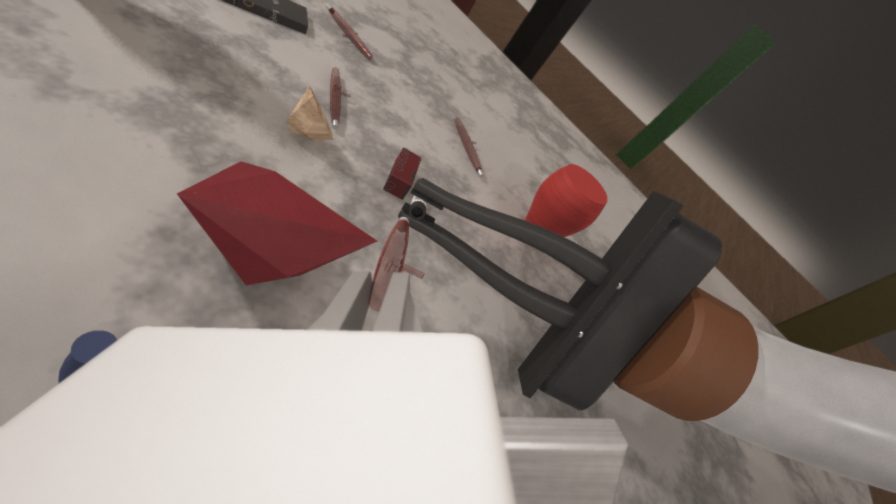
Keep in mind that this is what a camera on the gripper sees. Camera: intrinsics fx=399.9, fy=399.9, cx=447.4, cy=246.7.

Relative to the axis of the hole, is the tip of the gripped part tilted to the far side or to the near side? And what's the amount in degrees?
far side, 1°

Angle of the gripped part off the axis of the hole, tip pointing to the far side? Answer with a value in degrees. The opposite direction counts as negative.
1

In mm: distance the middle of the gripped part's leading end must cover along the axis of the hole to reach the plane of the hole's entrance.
11.2 mm

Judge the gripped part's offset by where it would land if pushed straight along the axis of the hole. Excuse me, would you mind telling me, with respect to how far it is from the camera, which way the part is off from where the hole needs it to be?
Too far from the camera

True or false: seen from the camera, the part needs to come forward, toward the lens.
True

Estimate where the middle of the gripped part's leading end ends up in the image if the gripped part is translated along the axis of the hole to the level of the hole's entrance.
x=406, y=214

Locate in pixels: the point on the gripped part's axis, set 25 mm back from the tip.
x=398, y=239

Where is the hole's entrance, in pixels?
x=417, y=212

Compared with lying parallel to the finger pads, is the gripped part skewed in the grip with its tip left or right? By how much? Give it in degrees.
0°

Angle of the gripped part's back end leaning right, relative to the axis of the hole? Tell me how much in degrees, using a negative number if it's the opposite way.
0

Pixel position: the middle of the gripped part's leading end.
x=403, y=221

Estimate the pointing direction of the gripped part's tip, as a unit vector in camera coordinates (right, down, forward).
[-0.01, -0.34, 0.94]

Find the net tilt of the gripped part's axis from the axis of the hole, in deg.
1°
